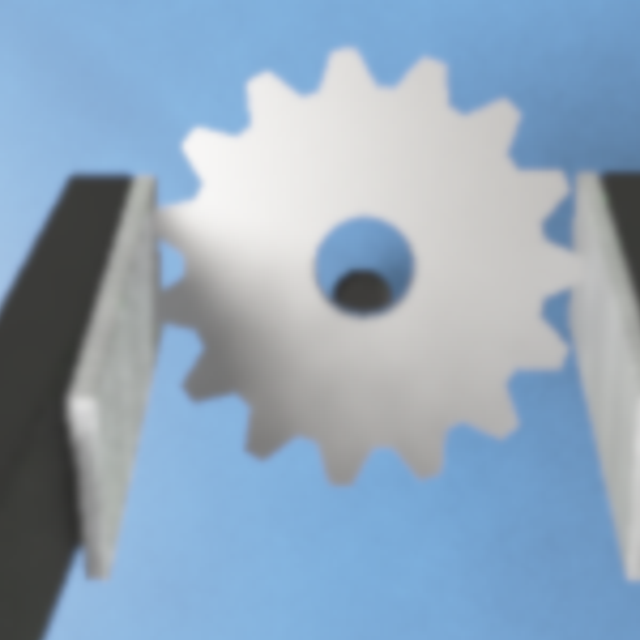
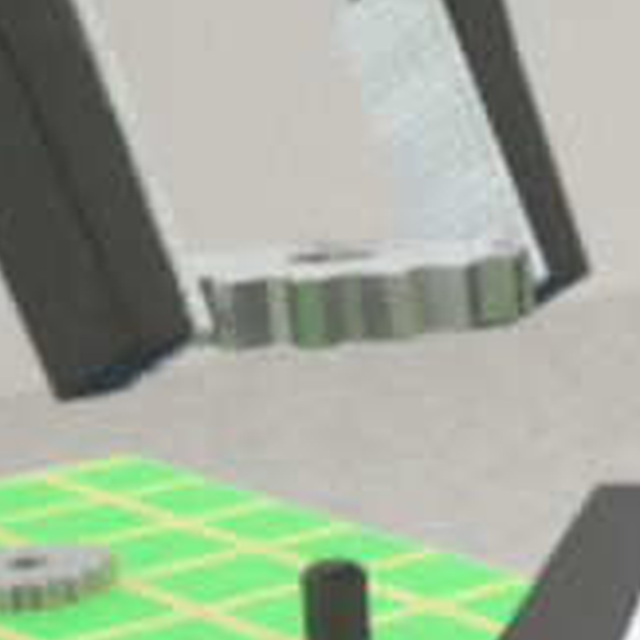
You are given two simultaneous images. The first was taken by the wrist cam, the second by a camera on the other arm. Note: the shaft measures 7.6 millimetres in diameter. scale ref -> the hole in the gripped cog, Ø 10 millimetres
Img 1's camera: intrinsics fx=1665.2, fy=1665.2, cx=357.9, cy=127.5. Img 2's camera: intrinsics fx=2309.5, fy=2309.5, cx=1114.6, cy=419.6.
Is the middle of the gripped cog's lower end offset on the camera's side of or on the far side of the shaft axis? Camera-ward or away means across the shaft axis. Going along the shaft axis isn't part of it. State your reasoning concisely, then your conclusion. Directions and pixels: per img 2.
Leading end at [337, 321], shaft at [332, 562]
Gap along the axis ≈ 28.7 mm
Pushed straight on, it lands at [355, 568]
Its miss has a component of 8.2 px towards the camera
Scale that way ≈ 2.42 px/mm
Offset = 8.2 / 2.42 = 3.4 mm
So: Camera's side
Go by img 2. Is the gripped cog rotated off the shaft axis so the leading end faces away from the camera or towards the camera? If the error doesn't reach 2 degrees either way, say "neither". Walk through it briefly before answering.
If it were straight, the gripped cog would be seen about 80° from end-on
It's seen about 83° from end-on
Its back end leans 83 - 80 = 3° away from the camera, so its leading end points towards the camera
So: Towards
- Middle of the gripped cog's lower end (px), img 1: [364, 263]
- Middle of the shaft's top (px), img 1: [361, 300]
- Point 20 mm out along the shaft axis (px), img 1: [363, 303]
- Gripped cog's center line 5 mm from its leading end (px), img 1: [364, 266]
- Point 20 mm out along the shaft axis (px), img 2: [320, 393]
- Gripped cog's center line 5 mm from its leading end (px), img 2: [333, 277]
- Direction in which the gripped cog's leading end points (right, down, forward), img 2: [0.03, 0.98, 0.19]
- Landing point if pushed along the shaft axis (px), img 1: [361, 264]
